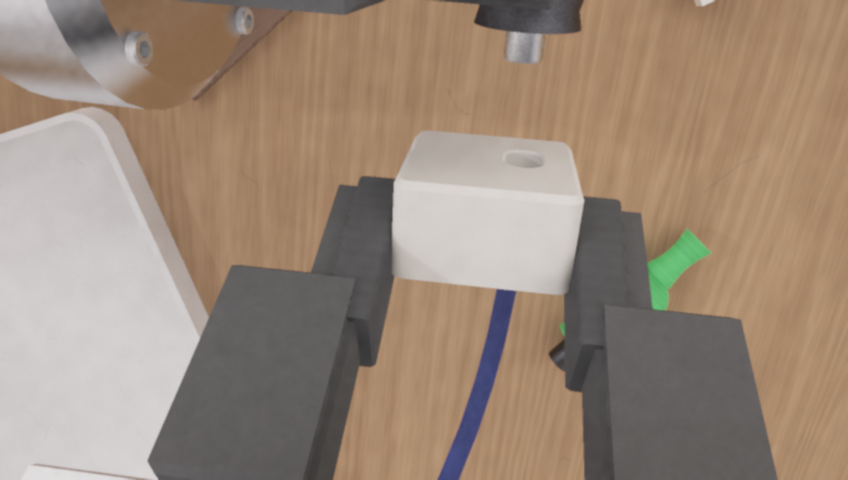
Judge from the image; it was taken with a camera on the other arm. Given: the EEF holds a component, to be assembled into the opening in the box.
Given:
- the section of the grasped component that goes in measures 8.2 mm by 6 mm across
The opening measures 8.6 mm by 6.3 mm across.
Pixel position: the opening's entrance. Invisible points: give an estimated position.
(524, 158)

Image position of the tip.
(523, 58)

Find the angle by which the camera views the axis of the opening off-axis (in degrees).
72°

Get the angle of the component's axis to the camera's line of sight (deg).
80°

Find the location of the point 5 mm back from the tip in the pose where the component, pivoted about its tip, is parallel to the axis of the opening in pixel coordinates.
(527, 25)

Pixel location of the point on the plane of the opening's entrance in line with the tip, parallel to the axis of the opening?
(511, 158)

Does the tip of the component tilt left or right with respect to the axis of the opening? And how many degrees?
0°

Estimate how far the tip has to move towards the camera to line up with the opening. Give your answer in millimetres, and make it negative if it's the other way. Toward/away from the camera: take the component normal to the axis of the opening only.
-0.8

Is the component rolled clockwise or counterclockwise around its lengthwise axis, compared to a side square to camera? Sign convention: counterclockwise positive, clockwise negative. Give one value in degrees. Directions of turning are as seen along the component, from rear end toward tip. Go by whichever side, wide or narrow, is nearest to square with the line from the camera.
-4

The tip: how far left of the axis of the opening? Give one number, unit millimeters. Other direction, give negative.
2.0

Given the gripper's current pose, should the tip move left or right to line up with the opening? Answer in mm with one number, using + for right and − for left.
2.0
